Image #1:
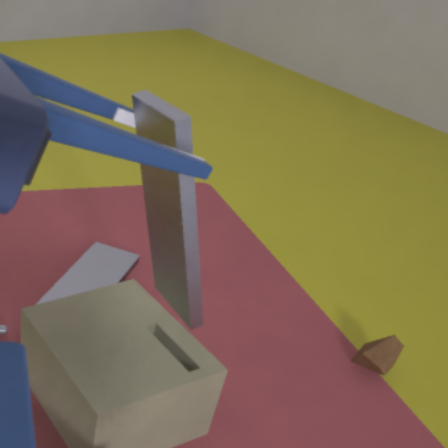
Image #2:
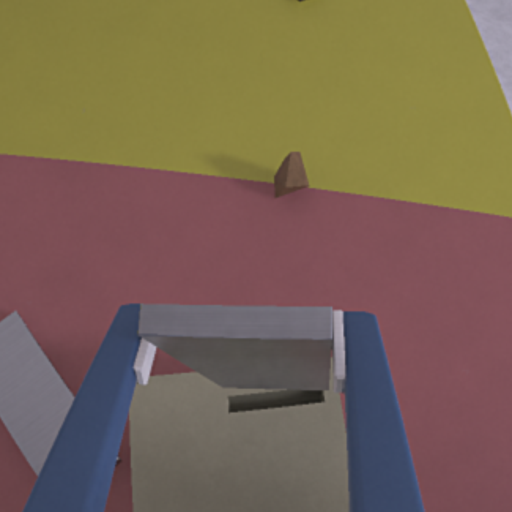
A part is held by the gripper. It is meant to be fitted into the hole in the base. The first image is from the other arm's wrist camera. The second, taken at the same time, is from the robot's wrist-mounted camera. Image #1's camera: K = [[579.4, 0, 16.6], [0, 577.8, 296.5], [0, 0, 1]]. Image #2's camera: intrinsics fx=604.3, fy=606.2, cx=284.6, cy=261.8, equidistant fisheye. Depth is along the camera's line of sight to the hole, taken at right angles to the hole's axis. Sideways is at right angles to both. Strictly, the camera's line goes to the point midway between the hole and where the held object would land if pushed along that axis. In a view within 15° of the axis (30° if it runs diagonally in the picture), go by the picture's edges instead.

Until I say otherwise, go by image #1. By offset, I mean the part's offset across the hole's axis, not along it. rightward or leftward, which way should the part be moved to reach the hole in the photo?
rightward
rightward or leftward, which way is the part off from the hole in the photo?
leftward
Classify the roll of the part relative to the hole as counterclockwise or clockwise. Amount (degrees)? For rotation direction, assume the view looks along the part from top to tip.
clockwise, 9 deg
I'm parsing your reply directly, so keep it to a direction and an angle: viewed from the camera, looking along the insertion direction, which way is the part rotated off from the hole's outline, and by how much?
clockwise 9°
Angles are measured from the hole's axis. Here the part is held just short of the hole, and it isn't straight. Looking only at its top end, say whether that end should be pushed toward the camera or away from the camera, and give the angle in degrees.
Away from the camera, 5°
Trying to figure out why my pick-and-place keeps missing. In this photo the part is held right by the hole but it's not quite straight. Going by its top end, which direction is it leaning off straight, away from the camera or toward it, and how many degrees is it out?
Toward the camera, 5°
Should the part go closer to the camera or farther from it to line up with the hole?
Farther
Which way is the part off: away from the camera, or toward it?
toward
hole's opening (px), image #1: (171, 346)
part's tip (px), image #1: (178, 305)
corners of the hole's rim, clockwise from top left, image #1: (145, 326), (155, 322), (200, 368), (189, 372)
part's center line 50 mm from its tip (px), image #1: (169, 213)
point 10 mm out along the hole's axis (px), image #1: (175, 330)
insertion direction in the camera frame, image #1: [-0.01, 0.80, 0.60]
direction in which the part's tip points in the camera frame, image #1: [0.24, 0.77, 0.59]
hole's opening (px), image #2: (276, 399)
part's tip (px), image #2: (275, 380)
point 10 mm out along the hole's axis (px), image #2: (275, 390)
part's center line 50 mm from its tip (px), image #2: (260, 359)
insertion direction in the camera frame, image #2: [0.00, 0.52, 0.85]
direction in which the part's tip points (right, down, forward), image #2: [0.06, 0.30, 0.95]
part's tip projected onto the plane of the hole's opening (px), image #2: (276, 404)
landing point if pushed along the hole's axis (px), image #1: (168, 347)
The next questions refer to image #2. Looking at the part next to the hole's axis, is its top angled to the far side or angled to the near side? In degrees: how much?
near side, 14 deg
